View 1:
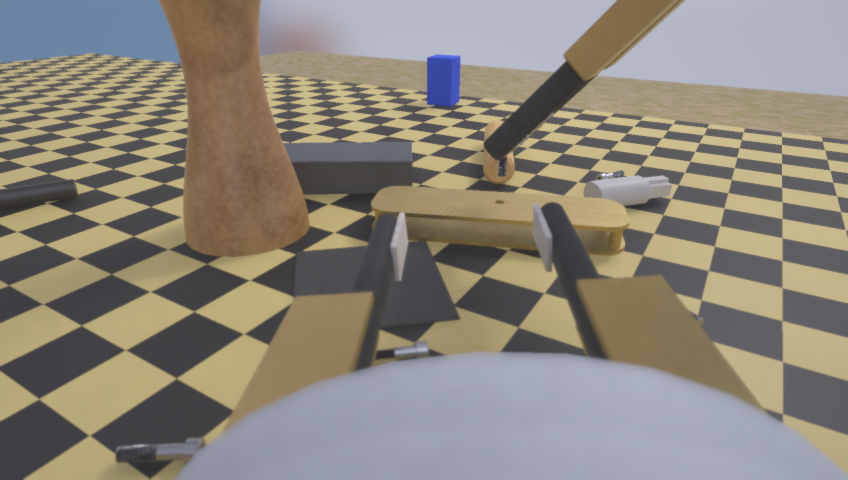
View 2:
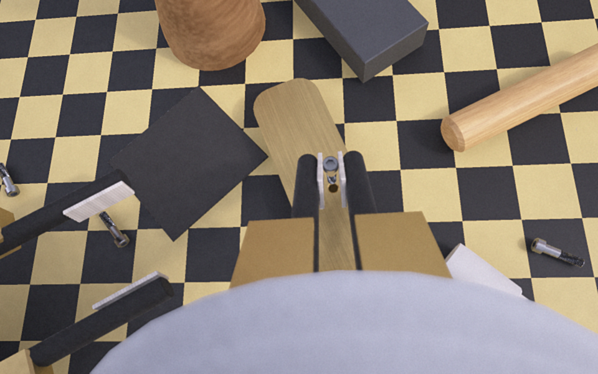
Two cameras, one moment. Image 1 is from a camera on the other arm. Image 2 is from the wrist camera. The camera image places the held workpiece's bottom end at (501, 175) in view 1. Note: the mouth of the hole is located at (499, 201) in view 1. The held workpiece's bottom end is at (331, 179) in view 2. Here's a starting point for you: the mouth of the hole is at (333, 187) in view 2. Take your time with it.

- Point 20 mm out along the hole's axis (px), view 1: (502, 161)
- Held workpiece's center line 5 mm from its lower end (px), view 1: (502, 165)
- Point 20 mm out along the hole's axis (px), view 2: (332, 173)
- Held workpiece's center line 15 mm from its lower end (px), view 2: (330, 168)
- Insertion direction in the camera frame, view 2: [0.10, 0.29, 0.95]
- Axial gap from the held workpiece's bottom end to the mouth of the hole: 13.3 mm
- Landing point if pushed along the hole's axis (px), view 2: (332, 188)
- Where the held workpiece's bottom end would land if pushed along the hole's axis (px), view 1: (500, 202)
